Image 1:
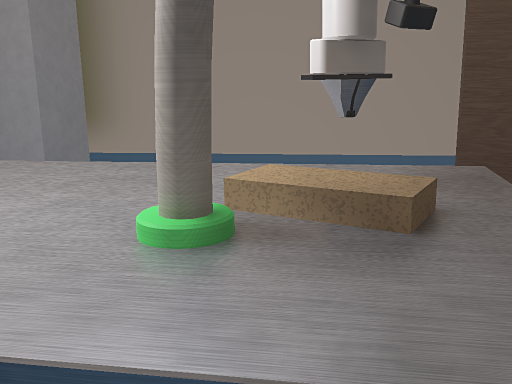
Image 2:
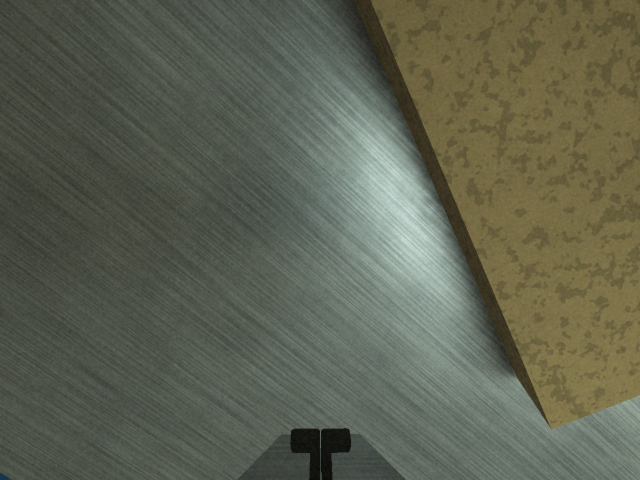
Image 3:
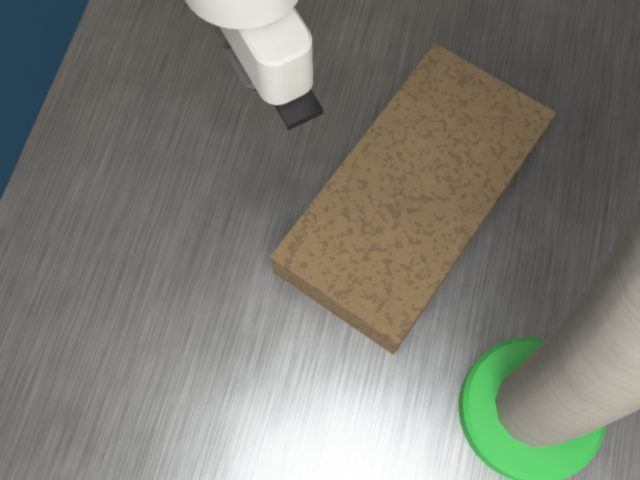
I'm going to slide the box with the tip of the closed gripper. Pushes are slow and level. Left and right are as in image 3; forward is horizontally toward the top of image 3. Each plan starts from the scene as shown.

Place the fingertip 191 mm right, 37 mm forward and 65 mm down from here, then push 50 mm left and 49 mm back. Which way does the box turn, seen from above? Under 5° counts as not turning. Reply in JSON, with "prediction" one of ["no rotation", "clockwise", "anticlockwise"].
{"prediction": "no rotation"}

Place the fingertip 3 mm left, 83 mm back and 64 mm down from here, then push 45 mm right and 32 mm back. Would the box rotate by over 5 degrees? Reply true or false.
true

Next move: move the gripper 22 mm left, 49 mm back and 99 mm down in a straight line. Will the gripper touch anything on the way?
Yes

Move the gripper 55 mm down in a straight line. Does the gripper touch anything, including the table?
No

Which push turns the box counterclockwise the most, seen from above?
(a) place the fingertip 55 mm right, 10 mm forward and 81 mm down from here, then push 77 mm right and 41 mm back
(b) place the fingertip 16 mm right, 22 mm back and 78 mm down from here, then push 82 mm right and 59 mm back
(b)

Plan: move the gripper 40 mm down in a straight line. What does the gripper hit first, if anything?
Nothing

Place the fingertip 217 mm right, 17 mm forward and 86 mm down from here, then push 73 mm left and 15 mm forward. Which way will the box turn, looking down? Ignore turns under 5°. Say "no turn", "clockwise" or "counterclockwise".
counterclockwise

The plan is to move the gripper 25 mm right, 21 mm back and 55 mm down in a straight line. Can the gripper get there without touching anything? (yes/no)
yes

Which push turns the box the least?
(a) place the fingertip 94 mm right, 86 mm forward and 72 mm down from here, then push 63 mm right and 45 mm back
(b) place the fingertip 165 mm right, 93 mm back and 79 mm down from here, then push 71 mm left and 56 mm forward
(b)
